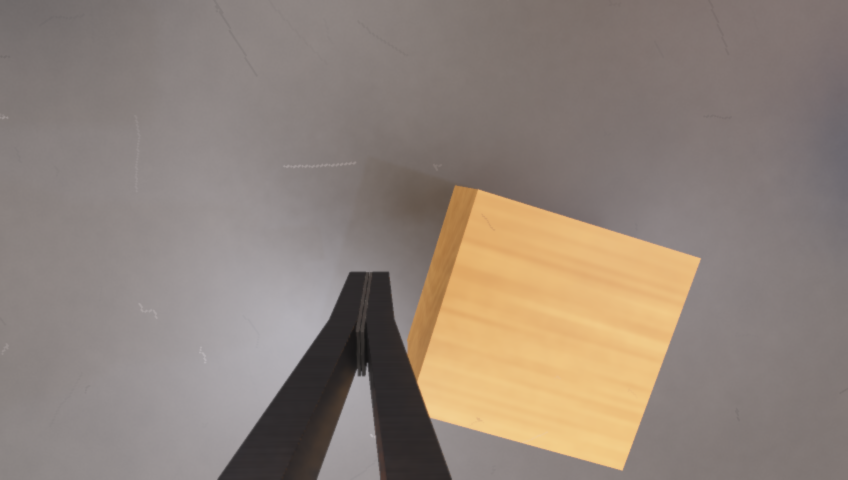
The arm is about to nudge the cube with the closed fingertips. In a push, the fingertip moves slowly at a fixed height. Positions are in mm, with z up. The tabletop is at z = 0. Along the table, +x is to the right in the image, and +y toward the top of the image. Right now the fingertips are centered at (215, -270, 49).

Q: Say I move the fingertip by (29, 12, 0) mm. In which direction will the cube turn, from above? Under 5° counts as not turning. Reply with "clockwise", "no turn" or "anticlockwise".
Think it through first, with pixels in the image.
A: The push goes from (369, 291) to (473, 248).
In the image, it goes mostly right.
The center of mass is at (526, 306). Projected to the push's height, it's at (541, 322).
The push's line passes above the center of mass.
Pushing right, above the center of mass, turns it clockwise.
Answer: clockwise
